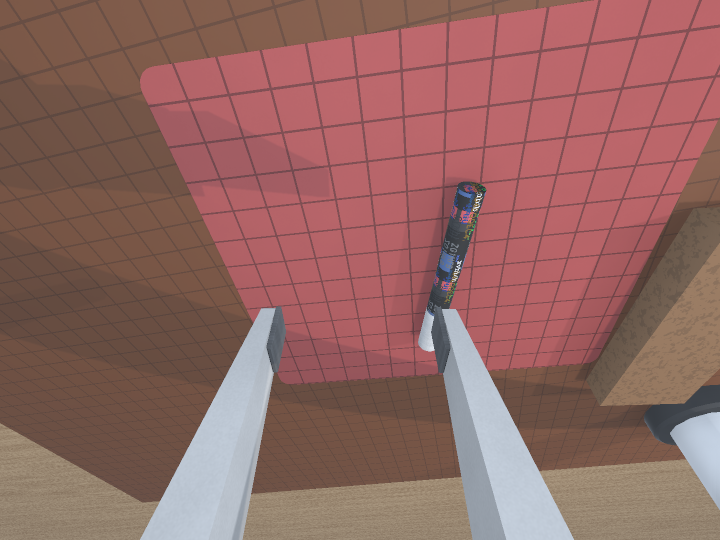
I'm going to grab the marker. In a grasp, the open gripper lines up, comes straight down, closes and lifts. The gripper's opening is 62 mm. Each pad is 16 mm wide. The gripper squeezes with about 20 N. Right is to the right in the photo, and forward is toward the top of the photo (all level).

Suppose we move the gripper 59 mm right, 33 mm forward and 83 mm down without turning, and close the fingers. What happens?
The fingers miss it, and close on air.
